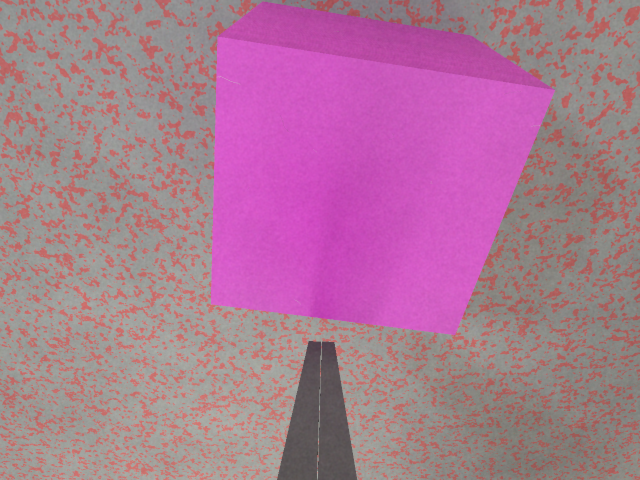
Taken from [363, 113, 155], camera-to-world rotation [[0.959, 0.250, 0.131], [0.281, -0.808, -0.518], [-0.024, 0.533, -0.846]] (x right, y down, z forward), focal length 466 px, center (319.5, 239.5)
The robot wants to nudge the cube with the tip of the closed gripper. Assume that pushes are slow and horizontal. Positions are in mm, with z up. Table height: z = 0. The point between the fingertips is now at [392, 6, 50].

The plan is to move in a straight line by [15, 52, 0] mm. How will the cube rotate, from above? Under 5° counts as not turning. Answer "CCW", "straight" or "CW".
CCW

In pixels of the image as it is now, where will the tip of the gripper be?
[430, 237]
